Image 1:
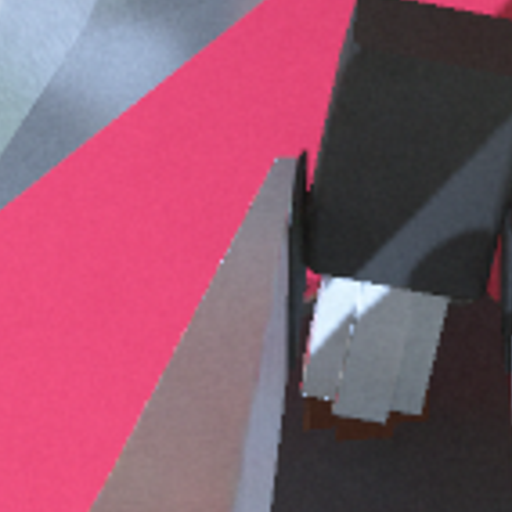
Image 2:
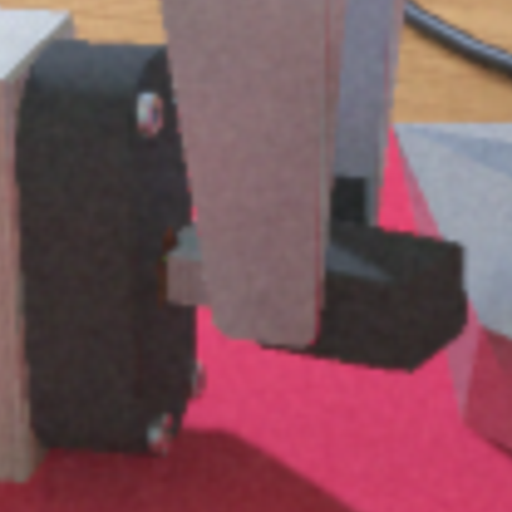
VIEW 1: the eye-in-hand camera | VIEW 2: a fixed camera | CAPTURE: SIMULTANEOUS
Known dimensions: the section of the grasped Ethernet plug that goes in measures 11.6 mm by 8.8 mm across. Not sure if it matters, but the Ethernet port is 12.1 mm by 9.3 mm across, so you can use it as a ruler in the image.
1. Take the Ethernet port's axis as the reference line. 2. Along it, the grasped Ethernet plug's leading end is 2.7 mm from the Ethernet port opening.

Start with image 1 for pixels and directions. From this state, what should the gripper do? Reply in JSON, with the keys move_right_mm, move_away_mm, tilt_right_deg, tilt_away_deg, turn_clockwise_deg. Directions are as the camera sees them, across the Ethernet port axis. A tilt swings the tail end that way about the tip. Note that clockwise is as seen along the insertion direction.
{"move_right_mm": 0.4, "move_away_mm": 1.1, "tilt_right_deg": -16, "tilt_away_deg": 2, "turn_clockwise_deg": 0}
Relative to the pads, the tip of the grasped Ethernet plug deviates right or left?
Left
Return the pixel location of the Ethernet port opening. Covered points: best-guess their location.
(366, 404)
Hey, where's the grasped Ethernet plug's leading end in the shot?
(361, 386)
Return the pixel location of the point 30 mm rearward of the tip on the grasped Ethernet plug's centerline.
(426, 111)
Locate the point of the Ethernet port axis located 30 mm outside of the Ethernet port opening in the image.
(341, 124)
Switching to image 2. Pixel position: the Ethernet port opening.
(169, 270)
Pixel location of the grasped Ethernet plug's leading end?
(188, 263)
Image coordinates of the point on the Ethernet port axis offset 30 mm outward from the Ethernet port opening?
(384, 285)
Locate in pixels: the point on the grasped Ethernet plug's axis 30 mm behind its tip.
(383, 298)
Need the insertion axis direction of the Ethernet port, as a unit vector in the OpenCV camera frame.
[-0.97, -0.05, 0.23]
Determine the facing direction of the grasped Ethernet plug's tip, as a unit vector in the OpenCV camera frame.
[-0.87, -0.12, 0.48]
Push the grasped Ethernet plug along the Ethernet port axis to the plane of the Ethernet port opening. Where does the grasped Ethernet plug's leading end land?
(169, 262)
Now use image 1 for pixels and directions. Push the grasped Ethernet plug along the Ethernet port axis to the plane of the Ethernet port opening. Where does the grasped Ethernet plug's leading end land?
(363, 410)
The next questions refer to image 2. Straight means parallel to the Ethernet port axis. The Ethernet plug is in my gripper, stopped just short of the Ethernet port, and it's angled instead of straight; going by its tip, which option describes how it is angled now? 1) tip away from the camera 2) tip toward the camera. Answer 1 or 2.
1
